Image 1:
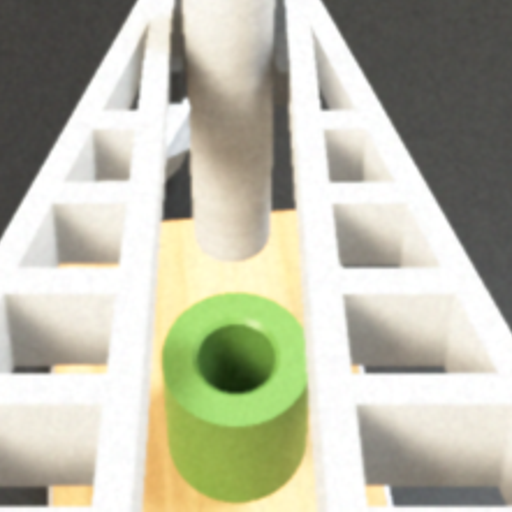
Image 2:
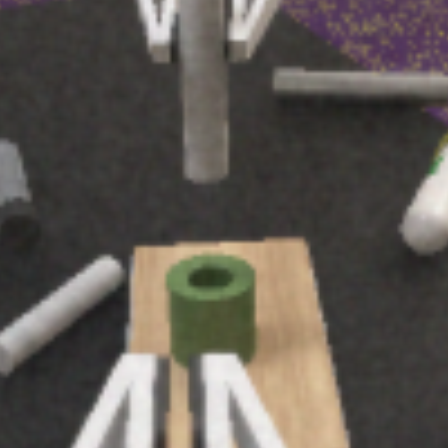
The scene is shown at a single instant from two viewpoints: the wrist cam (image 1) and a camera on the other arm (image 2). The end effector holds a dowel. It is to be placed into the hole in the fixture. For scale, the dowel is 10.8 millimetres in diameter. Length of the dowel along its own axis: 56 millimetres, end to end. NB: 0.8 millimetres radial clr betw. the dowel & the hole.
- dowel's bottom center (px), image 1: [232, 231]
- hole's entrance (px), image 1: [236, 355]
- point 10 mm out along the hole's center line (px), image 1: [235, 318]
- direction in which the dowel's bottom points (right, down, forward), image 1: [0.01, 0.78, 0.62]
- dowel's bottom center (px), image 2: [207, 172]
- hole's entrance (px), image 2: [210, 275]
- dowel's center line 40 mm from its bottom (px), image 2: [201, 18]
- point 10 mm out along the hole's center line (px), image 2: [209, 243]
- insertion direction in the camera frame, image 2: [0.05, 0.84, 0.54]
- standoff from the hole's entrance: 31 mm
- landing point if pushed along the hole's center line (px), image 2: [211, 276]
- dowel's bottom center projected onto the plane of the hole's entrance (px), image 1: [234, 354]
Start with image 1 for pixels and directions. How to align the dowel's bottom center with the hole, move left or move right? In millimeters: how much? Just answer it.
0 mm
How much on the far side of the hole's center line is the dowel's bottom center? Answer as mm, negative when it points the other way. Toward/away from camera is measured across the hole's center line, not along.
0
